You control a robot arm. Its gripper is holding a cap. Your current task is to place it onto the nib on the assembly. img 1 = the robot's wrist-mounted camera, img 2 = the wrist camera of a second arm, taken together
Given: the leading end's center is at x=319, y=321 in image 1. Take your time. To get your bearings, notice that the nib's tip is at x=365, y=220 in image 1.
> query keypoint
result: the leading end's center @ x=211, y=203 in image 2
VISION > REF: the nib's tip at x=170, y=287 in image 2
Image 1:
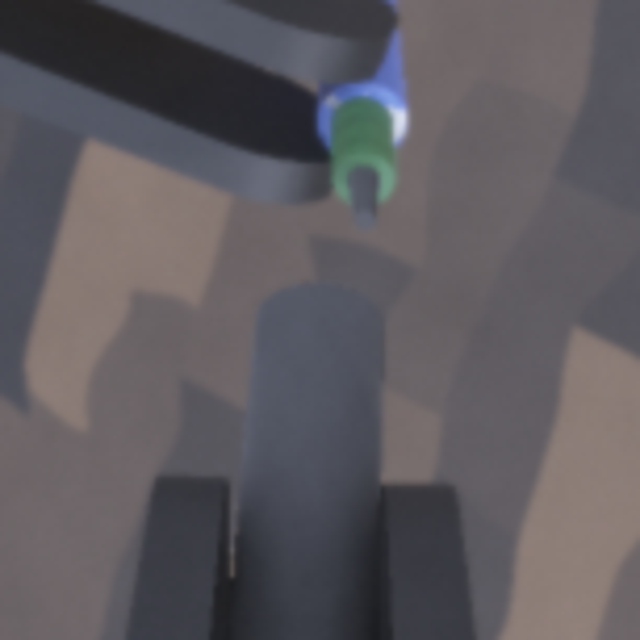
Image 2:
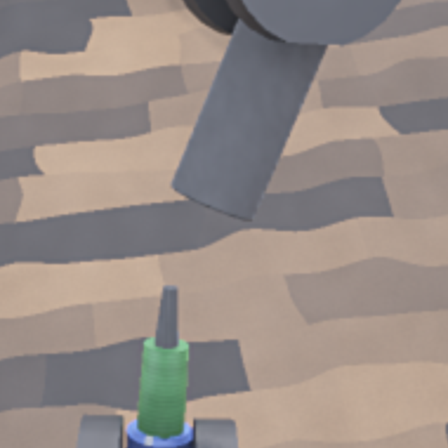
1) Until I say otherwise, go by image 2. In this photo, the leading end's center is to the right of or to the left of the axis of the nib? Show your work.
Leading end at x=211, y=203, nib at x=170, y=287
Gap along the axis ≈ 11.1 mm
Pushed straight on, it lands at x=203, y=295
Its miss has a component of 34.1 px right
Scale that way ≈ 8.37 px/mm
Offset = 34.1 / 8.37 = 4.1 mm
Final answer: right

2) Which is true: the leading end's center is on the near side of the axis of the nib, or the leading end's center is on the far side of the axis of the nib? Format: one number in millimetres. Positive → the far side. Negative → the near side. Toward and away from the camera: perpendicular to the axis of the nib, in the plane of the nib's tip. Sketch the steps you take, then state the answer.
Image 2: leading end at x=211, y=203, nib at x=170, y=287
Image 1: leading end at x=319, y=321, nib at x=365, y=220
Let g be the gap along the axis, d the offset away from image 2's camera, and s the offset to the right in image 2
s ≈ 4.1 mm
In image 2 it looks 9.9 mm out along the axis: 0.96 g + 0.29 d - 0.01 s = 9.9
In image 1 it looks -3.9 mm across the axis (right is positive): 0.92 d - 0.39 s = -3.9
Solving: g = 11.1 mm, d = -2.5 mm
Final answer: -2.5

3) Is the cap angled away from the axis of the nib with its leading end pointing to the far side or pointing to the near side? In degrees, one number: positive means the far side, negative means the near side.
-5
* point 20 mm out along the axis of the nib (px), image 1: x=369, y=354
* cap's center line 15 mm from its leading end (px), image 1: x=310, y=482
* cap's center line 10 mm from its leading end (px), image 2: x=245, y=123
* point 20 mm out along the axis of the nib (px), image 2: x=181, y=122
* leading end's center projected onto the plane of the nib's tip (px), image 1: x=321, y=249
